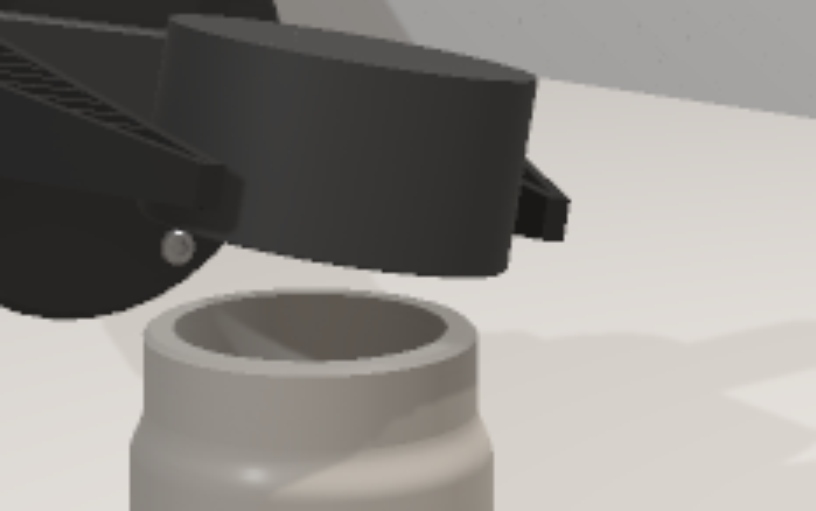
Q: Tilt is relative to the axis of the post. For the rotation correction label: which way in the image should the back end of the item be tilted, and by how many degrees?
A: Left, 10°

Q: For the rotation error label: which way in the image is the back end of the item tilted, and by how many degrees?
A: Right, 10°

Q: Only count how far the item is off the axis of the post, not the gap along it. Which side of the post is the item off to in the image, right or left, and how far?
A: Right, 1.7 mm

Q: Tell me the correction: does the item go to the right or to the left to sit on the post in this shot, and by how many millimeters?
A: To the left, 1.7 millimeters

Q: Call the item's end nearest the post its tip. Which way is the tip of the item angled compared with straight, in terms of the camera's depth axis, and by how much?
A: Toward the camera, 5°
